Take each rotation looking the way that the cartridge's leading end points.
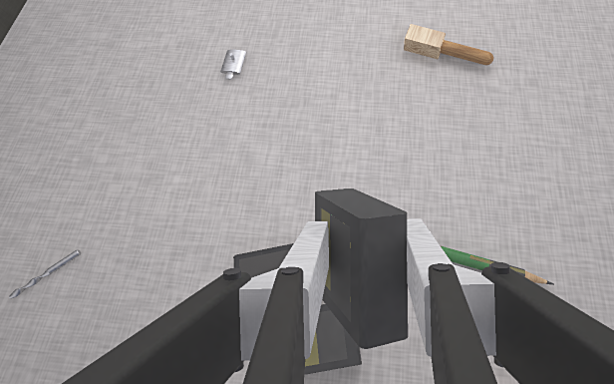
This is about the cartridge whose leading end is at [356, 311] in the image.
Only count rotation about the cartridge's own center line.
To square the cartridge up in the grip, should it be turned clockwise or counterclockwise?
Clockwise
